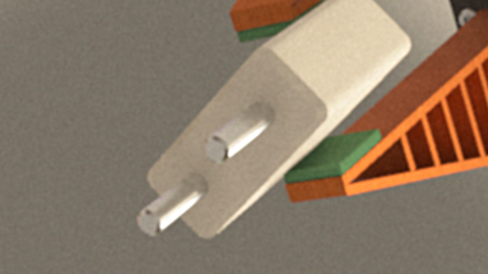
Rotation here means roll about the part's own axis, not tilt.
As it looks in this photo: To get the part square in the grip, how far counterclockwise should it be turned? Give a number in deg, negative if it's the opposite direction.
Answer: -31

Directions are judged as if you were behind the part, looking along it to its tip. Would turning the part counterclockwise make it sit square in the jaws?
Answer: Yes

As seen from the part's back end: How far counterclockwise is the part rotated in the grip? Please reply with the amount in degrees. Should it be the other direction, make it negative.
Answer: -31
